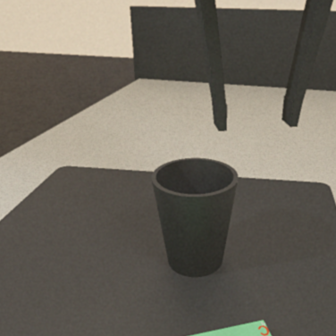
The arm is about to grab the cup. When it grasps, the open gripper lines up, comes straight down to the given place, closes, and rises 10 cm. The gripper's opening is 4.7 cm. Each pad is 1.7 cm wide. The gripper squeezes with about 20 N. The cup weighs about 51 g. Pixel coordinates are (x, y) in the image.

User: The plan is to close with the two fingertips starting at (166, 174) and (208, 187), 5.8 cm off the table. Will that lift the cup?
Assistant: No
